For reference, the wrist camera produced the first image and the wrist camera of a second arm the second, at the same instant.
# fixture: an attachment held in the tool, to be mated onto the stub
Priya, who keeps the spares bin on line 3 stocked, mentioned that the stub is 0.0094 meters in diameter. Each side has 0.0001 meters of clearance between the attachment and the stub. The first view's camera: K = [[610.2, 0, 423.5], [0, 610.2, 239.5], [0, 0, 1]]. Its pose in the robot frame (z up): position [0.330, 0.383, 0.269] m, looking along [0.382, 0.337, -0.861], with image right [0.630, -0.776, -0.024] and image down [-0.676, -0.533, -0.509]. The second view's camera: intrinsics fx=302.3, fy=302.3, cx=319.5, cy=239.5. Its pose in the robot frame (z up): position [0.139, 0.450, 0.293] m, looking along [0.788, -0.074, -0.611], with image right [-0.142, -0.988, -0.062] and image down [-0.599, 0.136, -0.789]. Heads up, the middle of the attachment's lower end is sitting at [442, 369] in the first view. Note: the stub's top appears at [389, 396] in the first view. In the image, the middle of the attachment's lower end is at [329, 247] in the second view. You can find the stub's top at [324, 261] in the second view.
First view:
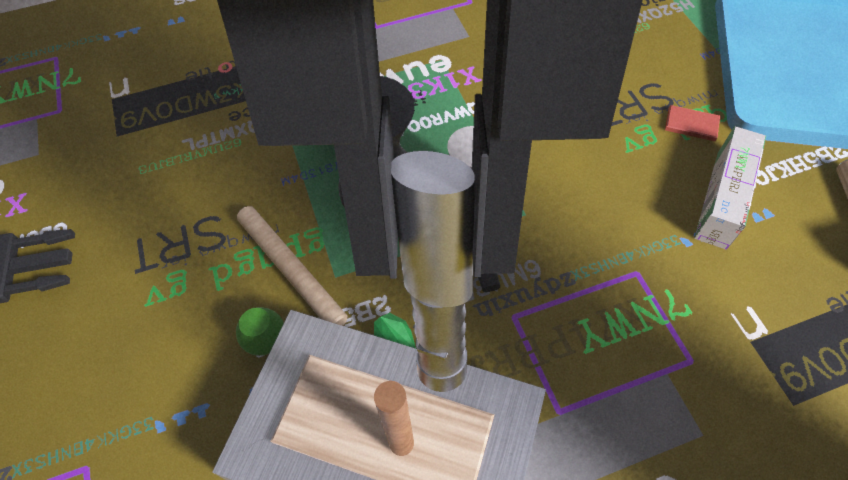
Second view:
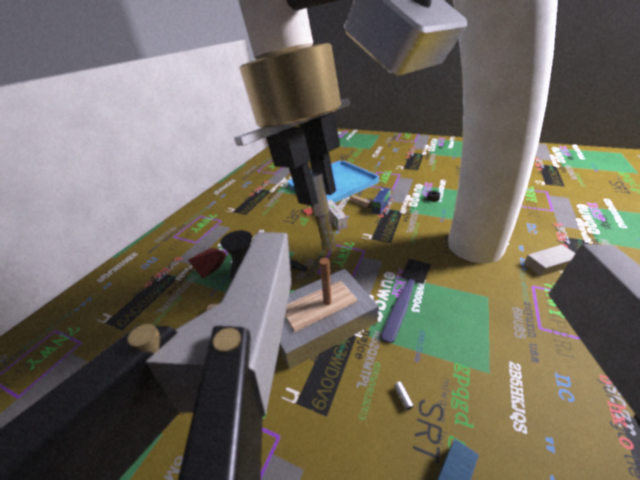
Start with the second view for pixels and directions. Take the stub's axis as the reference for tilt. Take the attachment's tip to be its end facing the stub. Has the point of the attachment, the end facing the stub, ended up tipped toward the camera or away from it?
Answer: Toward the camera
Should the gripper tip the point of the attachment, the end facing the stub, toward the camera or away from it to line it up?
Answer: Away from it
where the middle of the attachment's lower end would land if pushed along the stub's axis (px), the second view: [329, 250]
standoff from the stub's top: 3.7 mm
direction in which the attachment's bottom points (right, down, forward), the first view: [0.05, 0.65, 0.76]
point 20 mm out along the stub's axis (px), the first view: [384, 374]
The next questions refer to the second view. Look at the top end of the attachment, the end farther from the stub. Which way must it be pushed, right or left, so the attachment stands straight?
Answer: Right
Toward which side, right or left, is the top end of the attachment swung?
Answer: left
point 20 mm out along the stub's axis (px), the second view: [323, 245]
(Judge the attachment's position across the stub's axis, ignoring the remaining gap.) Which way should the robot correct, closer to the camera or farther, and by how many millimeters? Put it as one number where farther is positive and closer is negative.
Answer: -15.6 mm
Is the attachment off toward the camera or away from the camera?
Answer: away from the camera
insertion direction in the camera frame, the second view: [0.06, 0.79, 0.61]
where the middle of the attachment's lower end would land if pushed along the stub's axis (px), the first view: [442, 373]
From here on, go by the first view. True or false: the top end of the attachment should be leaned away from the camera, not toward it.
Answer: False
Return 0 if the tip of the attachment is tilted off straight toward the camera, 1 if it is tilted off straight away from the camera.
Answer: 0
